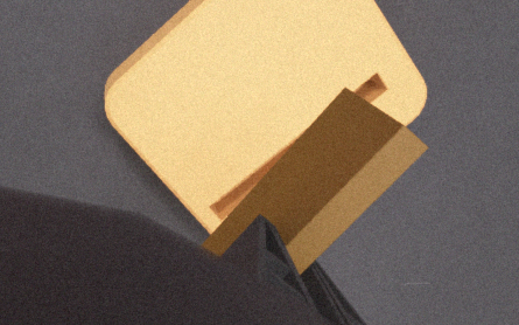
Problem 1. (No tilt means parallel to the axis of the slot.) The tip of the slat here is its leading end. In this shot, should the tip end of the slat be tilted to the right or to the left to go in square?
It should be tilted to the left.
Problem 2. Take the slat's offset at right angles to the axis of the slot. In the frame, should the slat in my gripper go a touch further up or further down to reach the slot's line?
down
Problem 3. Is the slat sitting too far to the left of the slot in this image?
Yes
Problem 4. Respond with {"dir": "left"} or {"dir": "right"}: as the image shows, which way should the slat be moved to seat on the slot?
{"dir": "right"}
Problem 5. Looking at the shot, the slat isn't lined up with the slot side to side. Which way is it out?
Left
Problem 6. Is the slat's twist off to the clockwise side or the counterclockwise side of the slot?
counterclockwise
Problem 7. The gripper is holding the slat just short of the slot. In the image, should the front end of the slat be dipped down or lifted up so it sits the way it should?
up
